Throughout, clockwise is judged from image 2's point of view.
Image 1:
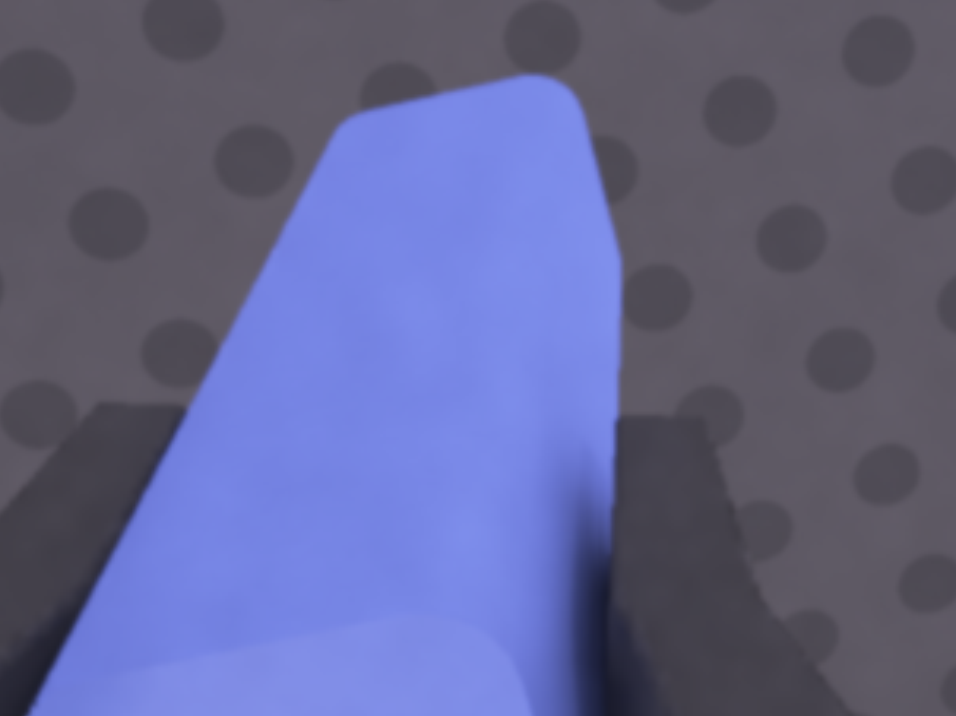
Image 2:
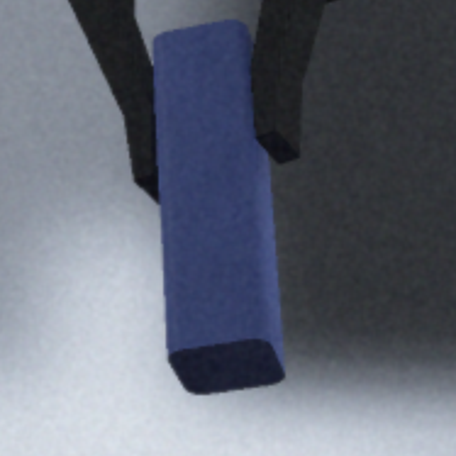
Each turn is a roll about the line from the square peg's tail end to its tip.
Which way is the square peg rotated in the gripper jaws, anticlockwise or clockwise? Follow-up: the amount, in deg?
14.7° clockwise
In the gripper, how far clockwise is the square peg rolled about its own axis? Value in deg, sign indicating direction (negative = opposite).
14.7
